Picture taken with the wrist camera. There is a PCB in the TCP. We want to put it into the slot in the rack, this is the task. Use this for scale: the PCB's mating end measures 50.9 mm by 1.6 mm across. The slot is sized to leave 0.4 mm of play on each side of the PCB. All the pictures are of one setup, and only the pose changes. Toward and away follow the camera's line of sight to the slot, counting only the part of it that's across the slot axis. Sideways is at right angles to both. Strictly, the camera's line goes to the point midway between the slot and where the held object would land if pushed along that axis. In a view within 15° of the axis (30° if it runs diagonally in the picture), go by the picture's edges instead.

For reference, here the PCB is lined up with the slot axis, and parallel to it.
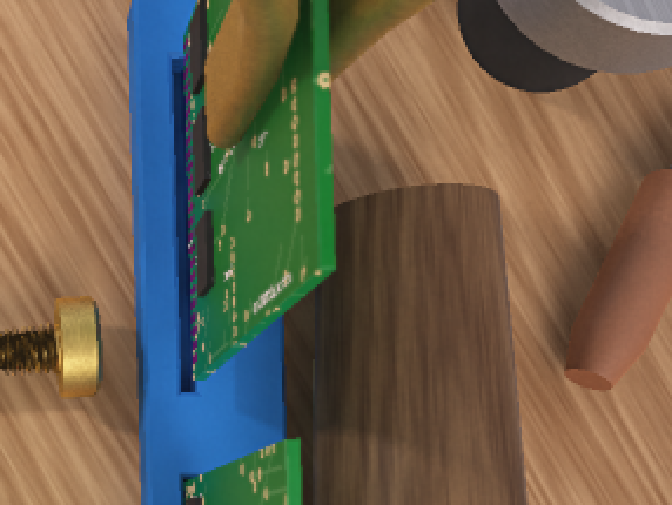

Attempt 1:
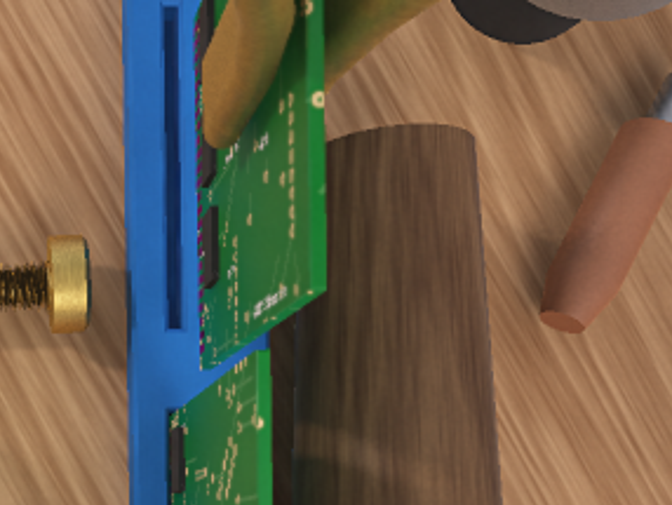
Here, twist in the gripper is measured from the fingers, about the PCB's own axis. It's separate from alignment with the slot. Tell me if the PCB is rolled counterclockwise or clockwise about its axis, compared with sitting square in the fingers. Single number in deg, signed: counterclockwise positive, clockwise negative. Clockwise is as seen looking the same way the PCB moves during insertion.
0

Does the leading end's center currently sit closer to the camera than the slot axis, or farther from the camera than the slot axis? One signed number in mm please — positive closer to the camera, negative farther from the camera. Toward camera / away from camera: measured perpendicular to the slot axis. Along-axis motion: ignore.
7.2

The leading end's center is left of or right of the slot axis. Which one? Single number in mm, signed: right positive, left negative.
6.1

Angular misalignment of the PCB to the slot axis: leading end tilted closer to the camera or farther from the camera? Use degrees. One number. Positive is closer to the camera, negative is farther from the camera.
-3
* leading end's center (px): x=202, y=197
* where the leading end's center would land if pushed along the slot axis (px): x=186, y=223
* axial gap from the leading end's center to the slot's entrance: 12.9 mm

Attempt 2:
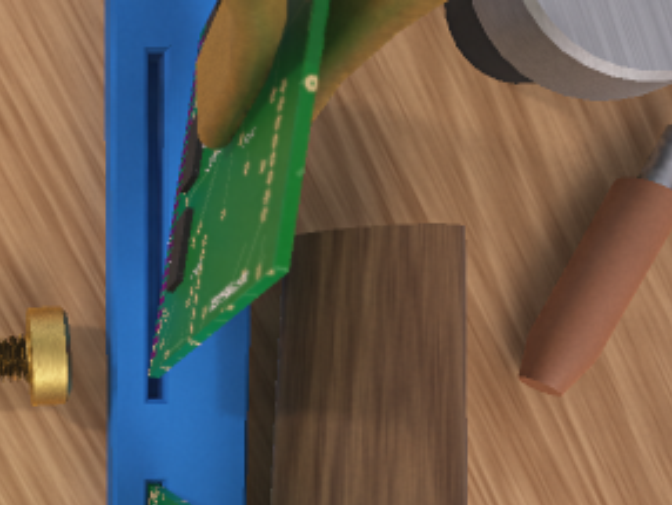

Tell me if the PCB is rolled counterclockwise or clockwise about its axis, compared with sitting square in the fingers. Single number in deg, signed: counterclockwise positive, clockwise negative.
-10

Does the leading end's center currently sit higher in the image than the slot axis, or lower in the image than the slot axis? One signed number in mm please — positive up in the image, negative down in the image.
2.6

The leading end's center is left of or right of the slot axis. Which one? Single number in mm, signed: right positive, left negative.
2.0

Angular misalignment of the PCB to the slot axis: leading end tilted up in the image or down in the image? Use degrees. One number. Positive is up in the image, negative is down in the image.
-10
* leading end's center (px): x=179, y=207
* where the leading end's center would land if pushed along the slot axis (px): x=170, y=213

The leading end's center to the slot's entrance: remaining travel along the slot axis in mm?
Hard to tell when looking along the axis: roughly 3 to 22 mm. A side view would help.

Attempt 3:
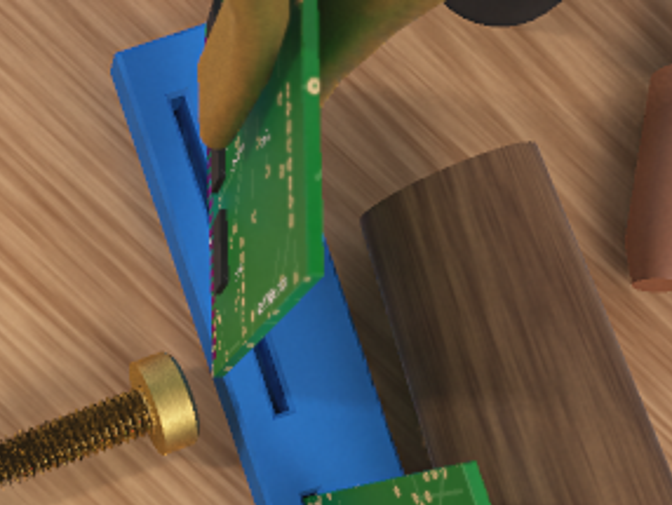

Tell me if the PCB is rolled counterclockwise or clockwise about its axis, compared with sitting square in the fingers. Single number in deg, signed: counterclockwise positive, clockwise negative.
0

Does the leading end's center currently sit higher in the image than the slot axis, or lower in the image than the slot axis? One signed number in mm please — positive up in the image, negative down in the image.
5.0

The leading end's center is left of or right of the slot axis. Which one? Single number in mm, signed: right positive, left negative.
-4.2

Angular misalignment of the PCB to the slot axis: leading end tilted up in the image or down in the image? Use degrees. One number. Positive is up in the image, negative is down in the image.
1
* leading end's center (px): x=213, y=204
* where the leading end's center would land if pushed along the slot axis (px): x=203, y=221
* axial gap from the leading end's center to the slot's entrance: 7.8 mm

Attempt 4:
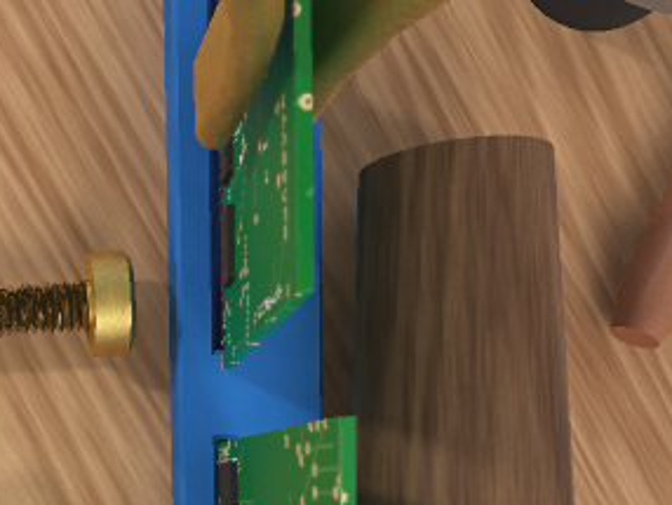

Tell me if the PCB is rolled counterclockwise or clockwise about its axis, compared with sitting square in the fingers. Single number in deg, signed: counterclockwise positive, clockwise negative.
0

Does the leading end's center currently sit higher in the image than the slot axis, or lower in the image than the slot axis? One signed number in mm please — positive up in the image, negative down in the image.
-3.3

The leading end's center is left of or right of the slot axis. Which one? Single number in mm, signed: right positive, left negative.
0.4

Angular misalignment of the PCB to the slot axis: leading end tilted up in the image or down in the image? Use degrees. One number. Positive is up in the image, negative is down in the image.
0
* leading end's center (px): x=225, y=195
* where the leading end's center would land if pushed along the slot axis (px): x=224, y=196
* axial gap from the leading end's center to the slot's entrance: 0.4 mm

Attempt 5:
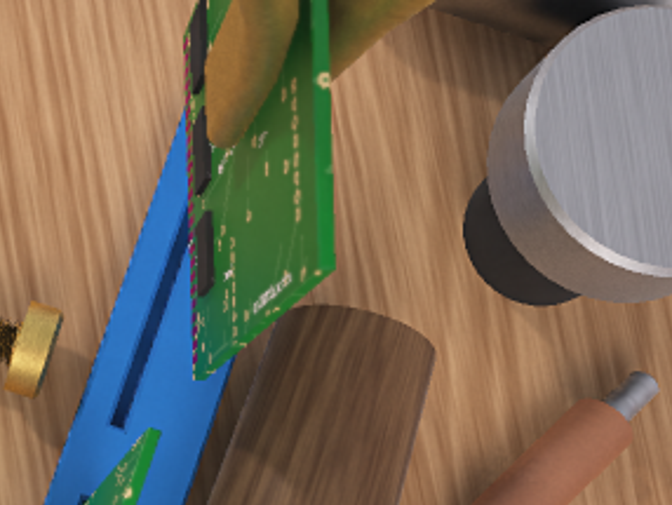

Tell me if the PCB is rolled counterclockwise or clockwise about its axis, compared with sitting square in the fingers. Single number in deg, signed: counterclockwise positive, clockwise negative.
0

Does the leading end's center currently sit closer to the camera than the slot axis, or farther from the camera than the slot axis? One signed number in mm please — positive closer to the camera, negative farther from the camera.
-2.7

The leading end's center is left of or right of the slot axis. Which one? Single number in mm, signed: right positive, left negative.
-2.2

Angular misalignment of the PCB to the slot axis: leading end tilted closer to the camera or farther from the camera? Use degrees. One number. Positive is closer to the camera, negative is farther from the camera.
-6
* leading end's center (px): x=193, y=209
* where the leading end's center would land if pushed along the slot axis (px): x=163, y=264
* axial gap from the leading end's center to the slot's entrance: 22.2 mm

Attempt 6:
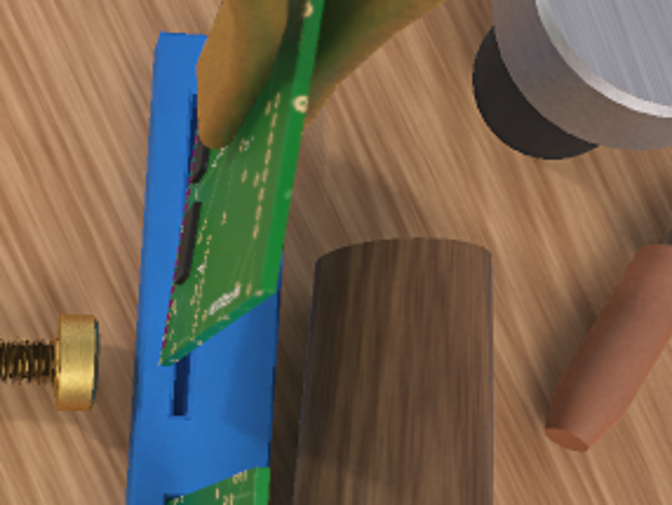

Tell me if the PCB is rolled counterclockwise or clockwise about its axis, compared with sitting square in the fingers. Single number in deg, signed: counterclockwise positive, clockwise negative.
-10

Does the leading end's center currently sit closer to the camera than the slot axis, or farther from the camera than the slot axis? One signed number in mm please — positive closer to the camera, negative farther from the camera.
-3.2

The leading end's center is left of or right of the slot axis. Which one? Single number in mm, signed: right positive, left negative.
-4.5

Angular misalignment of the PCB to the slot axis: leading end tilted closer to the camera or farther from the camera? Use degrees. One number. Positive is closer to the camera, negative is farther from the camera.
-4
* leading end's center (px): x=191, y=194
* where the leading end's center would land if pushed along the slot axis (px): x=176, y=221
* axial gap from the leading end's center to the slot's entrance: 12.7 mm

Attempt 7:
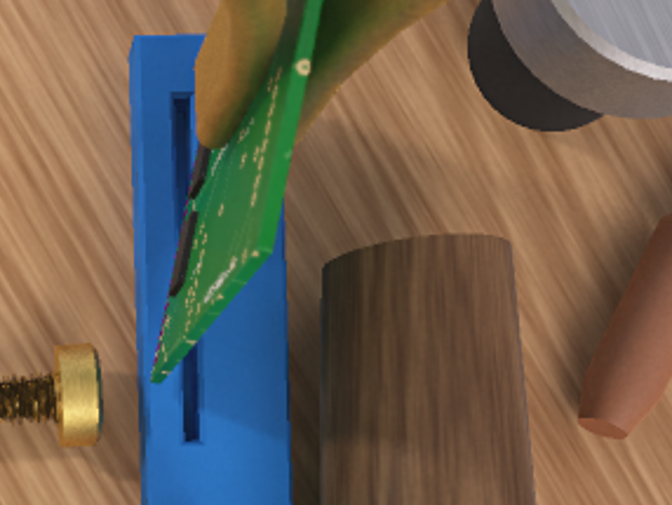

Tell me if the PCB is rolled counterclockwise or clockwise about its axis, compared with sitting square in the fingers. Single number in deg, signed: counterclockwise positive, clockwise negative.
-13

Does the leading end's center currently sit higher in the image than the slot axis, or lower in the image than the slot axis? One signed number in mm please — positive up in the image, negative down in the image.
7.0

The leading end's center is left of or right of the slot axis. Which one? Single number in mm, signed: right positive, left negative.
-0.3

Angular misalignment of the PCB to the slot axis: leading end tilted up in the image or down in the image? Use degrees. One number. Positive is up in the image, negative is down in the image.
-2
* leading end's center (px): x=188, y=216
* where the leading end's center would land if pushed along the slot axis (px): x=185, y=221
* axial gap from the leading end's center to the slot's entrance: 2.5 mm
